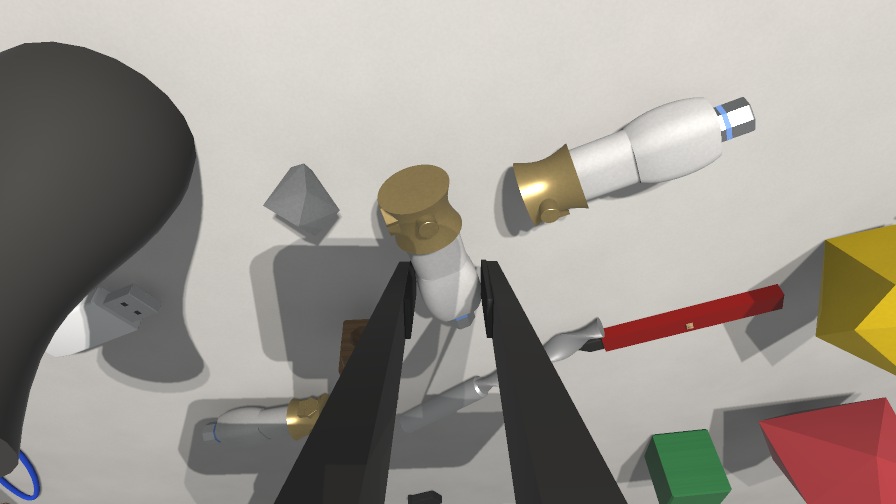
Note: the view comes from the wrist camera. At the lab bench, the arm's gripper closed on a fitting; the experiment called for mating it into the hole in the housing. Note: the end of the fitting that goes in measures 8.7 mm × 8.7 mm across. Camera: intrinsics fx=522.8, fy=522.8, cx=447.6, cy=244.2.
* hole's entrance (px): [363, 337]
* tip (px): [461, 317]
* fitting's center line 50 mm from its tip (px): [421, 209]
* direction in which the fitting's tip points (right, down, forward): [0.23, 0.66, 0.71]
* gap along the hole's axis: 0.0081 m
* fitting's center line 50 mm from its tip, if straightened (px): [464, 205]
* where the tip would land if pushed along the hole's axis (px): [461, 331]
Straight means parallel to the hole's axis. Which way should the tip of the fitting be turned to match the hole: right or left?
Left
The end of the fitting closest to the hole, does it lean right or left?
It leans right.
